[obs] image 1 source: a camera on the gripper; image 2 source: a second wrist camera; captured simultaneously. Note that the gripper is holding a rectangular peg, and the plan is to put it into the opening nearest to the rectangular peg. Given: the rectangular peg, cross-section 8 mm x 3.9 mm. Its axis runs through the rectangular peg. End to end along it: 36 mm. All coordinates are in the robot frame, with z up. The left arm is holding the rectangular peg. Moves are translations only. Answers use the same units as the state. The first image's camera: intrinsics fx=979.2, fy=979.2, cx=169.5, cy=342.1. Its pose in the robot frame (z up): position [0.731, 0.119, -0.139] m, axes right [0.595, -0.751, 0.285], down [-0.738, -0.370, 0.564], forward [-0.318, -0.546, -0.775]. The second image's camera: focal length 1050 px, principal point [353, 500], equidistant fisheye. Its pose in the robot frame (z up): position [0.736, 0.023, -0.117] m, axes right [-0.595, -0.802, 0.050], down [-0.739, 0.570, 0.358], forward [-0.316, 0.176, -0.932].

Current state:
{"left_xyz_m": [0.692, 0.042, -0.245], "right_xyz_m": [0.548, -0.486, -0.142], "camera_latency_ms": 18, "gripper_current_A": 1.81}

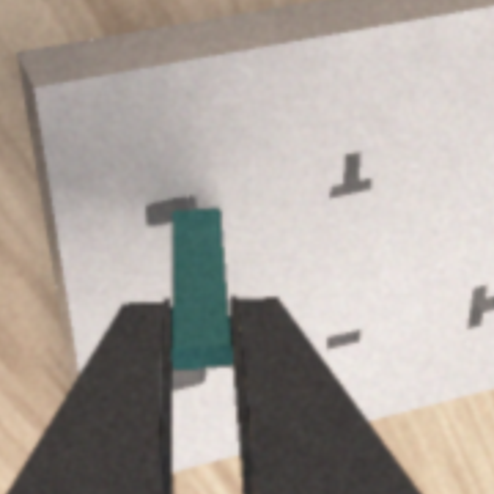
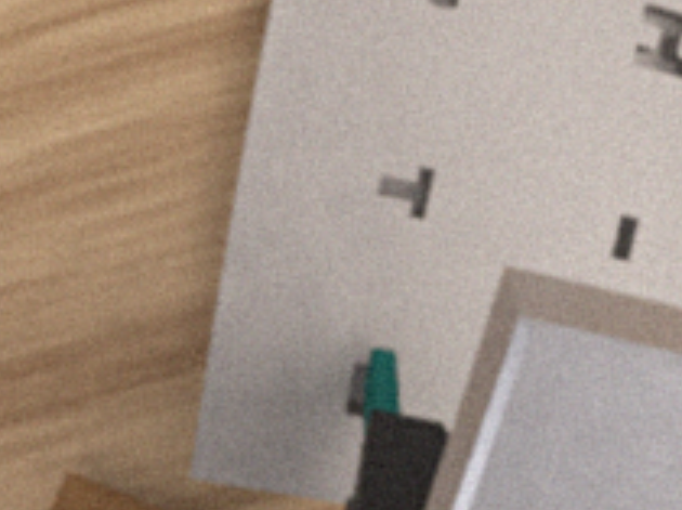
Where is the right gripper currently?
[0.548, -0.486, -0.142]
